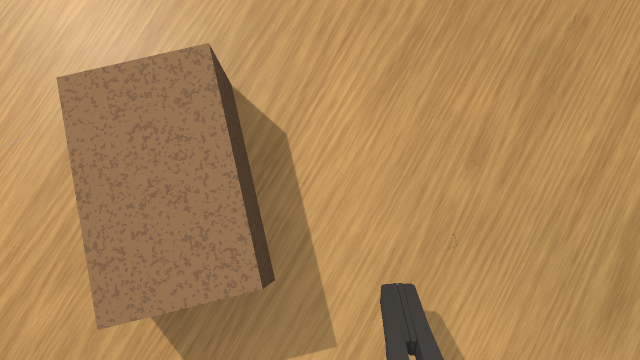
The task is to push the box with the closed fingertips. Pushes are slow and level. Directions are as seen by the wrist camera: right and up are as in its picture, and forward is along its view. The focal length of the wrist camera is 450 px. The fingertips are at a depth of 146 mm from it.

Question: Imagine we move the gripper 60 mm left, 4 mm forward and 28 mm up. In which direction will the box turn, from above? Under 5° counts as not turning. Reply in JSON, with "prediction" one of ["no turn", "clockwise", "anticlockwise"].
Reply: {"prediction": "clockwise"}

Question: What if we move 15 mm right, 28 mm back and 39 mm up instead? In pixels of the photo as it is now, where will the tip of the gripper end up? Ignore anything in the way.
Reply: (471, 167)

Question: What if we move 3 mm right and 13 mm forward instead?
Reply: (397, 280)

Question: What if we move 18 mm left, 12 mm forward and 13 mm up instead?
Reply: (339, 245)
